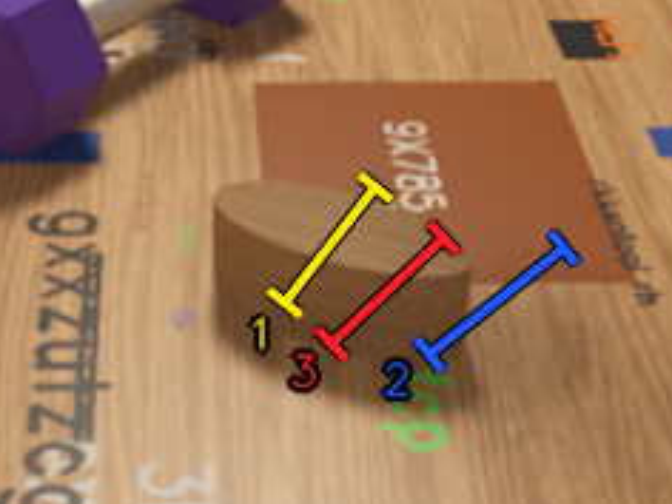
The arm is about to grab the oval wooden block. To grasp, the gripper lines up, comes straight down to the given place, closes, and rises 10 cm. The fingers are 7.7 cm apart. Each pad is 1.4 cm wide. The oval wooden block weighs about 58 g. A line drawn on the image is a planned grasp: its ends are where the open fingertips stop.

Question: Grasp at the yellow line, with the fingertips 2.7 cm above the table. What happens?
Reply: It's held firmly, and lifts cleanly.
